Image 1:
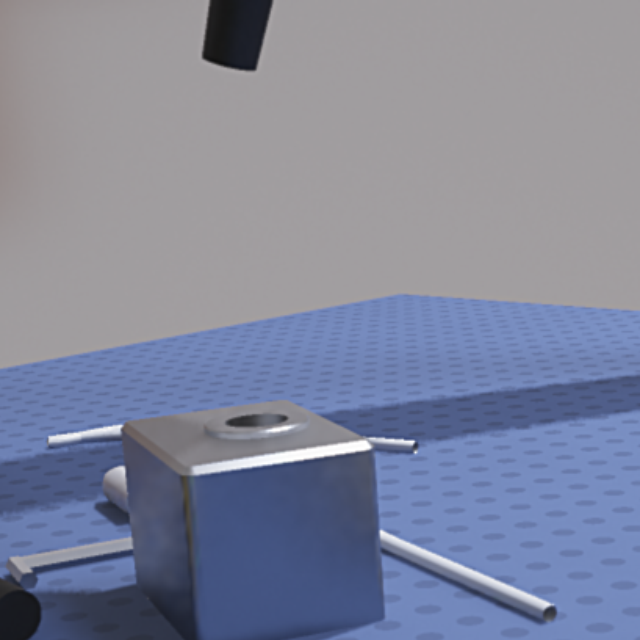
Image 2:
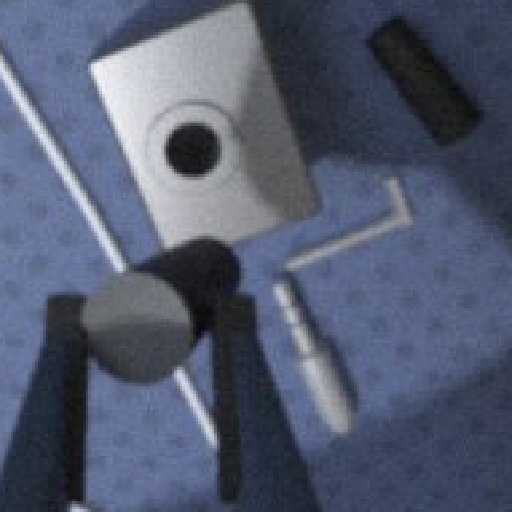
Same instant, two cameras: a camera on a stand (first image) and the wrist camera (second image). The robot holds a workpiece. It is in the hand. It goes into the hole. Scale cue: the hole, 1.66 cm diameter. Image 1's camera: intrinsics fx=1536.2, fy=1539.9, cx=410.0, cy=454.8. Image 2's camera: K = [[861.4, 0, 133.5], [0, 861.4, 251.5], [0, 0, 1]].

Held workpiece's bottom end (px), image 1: (229, 63)
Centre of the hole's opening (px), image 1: (256, 420)
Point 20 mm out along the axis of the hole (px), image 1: (250, 343)
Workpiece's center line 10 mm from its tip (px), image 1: (236, 22)
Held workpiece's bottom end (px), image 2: (206, 272)
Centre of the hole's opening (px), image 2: (192, 150)
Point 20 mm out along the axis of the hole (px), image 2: (195, 167)
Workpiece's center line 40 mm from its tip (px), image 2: (139, 326)
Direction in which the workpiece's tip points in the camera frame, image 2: [0.32, -0.17, 0.93]
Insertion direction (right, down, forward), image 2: [0.03, -0.34, 0.94]
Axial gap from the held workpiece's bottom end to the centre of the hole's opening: 89.4 mm
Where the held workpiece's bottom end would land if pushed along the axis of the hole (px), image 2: (192, 158)
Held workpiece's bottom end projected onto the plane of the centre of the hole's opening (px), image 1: (257, 418)
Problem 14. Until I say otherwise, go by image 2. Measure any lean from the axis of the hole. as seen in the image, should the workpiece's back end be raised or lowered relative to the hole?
it should be lowered.
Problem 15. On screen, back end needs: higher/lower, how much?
Lower, 9.0°
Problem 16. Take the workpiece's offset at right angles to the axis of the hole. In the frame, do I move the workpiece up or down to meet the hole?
up
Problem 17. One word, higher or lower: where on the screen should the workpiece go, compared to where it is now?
higher
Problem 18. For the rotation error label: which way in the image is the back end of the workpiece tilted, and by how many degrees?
Left, 16.5°
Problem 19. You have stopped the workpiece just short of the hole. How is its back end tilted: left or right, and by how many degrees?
Left, 16.5°
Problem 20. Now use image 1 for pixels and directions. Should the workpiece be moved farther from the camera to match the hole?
No
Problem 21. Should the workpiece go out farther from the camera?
No
